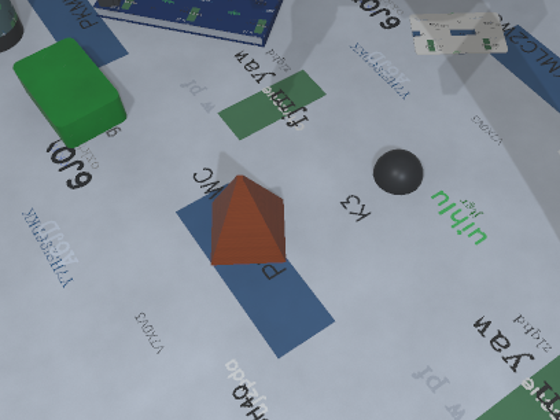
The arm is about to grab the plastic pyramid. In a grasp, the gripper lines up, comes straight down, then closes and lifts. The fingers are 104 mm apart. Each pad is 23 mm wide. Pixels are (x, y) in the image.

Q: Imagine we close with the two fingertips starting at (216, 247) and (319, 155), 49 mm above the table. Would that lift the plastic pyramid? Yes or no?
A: No
